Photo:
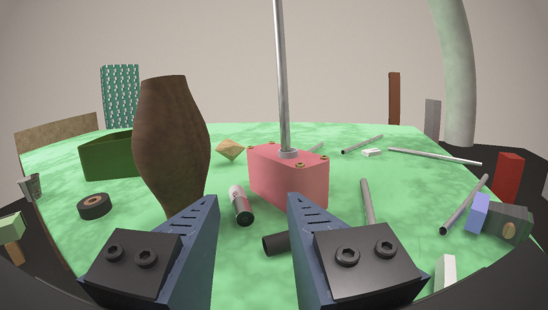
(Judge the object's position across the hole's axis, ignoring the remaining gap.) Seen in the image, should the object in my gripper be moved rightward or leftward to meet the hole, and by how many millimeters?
Rightward, 2 mm
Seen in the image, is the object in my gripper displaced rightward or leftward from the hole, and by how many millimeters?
Leftward, 2 mm
